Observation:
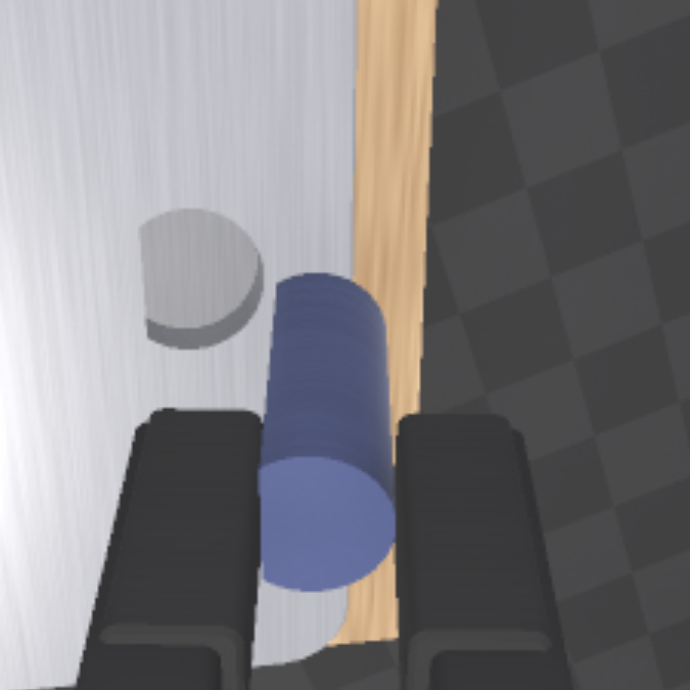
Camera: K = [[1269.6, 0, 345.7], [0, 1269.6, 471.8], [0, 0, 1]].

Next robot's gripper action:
Swing the held piece's back end 12° right and 4° closer to the camera, pivoting on its leading end. Move the held piece 12.1 mm left and 5.0 mm closer to the camera. Then slide it straight in.
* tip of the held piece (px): (316, 335)
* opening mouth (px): (190, 281)
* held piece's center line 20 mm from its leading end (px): (313, 436)
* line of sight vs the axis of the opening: 21°
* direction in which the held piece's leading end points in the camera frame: [0.00, -0.59, 0.81]
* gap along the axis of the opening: 14.4 mm
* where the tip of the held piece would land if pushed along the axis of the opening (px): (297, 288)
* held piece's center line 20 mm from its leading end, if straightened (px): (349, 414)
